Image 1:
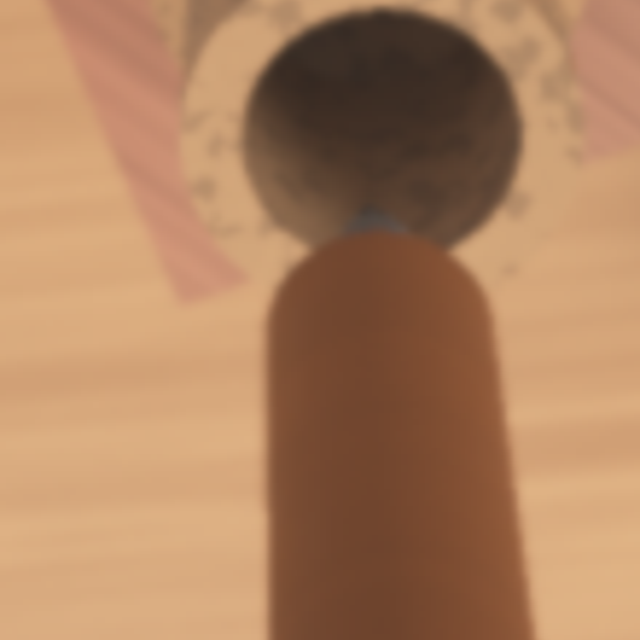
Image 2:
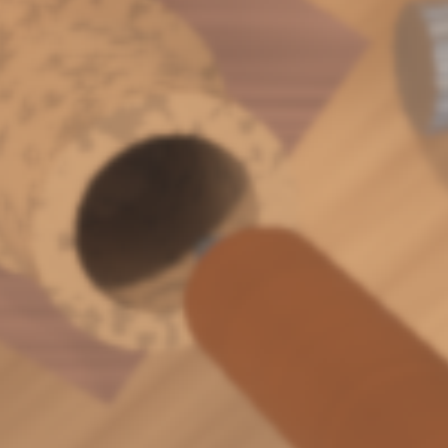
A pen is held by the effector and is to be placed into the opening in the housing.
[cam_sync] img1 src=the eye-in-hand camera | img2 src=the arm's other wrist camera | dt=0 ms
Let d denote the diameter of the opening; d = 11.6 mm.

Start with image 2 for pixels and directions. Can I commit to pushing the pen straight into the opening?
Yes. It's lined up and straight, so push it straight in.
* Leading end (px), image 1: (370, 214)
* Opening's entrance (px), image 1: (381, 138)
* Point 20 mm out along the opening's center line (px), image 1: (398, 343)
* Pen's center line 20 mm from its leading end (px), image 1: (386, 439)
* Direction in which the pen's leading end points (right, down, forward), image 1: [0.09, -0.35, 0.93]
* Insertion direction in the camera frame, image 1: [0.09, -0.35, 0.93]
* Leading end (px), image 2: (202, 243)
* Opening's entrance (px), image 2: (166, 224)
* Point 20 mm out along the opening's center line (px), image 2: (261, 318)
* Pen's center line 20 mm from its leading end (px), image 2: (304, 343)
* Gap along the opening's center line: 7 mm
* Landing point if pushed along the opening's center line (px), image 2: (171, 212)
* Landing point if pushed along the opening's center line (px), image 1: (365, 147)
